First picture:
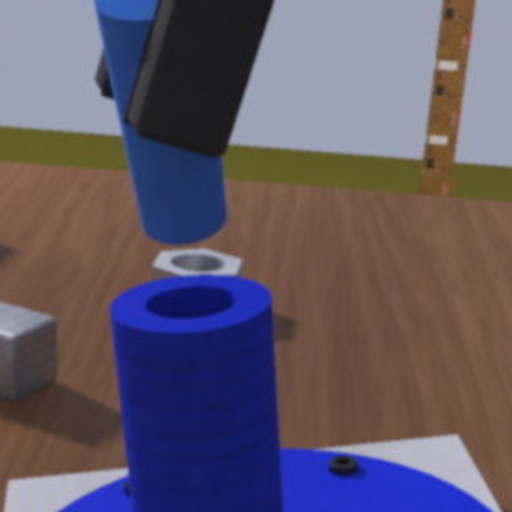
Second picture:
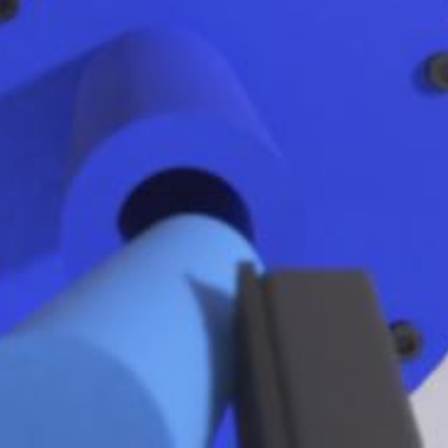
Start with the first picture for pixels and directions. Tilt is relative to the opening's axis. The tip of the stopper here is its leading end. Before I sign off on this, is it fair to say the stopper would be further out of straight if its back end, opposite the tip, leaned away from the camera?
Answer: No

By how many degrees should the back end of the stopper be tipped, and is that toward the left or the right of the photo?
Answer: 3°, toward the right.

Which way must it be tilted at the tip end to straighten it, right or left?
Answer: left

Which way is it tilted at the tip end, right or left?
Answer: right
